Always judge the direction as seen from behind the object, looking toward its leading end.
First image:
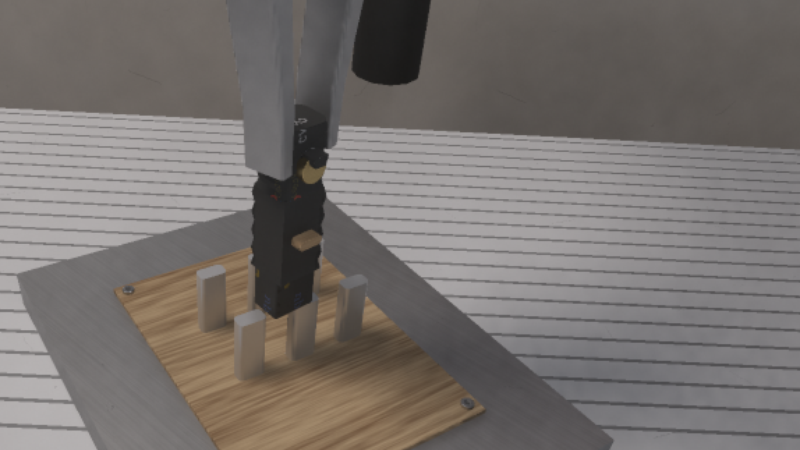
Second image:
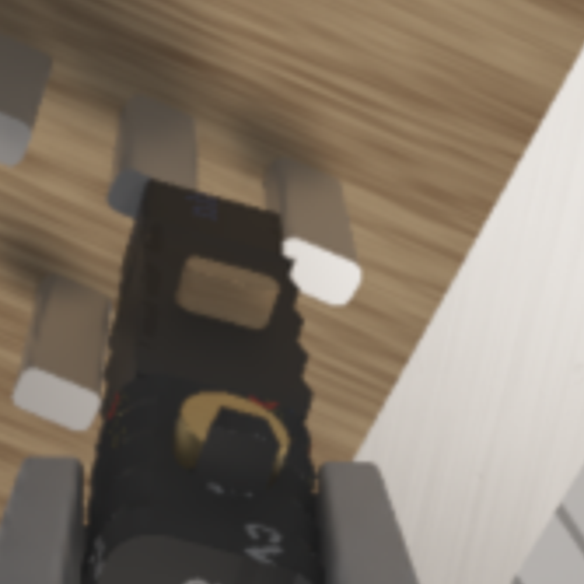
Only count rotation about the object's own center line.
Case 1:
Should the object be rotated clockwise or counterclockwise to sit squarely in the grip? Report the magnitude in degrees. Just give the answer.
counterclockwise, 16 deg
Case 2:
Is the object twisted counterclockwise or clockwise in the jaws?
clockwise
